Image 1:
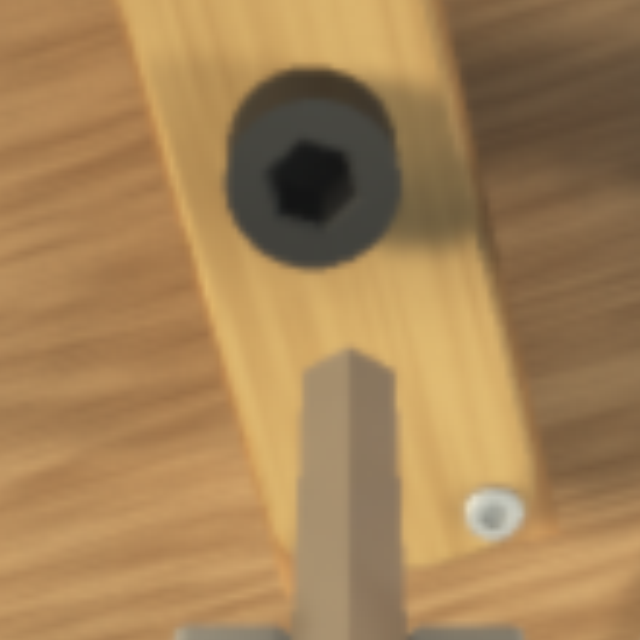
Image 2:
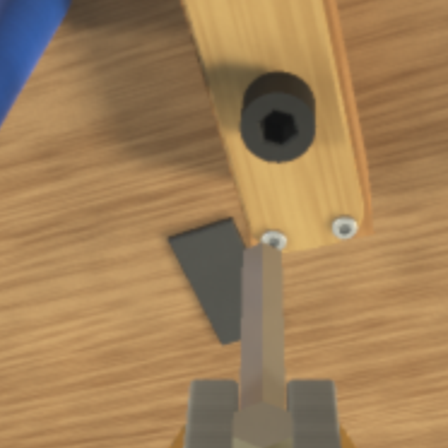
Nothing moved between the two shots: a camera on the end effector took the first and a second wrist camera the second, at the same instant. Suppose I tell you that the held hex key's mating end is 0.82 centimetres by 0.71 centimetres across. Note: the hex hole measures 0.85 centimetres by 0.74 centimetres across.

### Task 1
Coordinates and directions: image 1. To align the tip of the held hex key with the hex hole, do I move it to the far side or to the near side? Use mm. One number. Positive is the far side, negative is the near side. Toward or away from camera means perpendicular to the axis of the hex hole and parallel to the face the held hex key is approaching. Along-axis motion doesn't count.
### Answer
0.4

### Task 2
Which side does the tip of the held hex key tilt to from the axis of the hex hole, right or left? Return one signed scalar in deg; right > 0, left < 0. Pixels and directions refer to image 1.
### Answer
2

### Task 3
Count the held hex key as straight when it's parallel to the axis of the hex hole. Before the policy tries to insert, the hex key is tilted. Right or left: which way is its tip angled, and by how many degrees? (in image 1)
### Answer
Right, 2 degrees

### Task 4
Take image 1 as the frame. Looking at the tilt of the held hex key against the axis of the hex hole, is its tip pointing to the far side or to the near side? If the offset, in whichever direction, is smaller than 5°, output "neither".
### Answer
neither

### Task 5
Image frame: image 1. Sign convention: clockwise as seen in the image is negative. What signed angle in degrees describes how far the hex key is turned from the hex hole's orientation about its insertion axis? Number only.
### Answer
-14

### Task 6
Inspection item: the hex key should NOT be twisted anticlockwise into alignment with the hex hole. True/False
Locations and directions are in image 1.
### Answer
False
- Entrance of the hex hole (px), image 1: [313, 186]
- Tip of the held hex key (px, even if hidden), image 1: [349, 393]
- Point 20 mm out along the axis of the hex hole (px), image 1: [317, 260]
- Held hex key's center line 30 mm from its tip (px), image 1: [349, 562]
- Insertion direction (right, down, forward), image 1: [-0.03, -0.51, 0.86]
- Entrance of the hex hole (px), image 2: [277, 128]
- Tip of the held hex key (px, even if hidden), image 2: [262, 258]
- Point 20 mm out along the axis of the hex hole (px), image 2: [276, 174]
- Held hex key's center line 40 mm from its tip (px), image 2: [262, 407]
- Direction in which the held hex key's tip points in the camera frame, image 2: [0.00, -0.69, 0.73]
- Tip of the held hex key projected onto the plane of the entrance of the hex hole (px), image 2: [268, 130]
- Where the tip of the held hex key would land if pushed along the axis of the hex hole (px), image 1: [334, 181]

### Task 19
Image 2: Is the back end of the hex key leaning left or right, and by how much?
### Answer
Right, 2°

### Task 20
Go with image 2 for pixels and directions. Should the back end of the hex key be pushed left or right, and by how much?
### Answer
Left, 2°
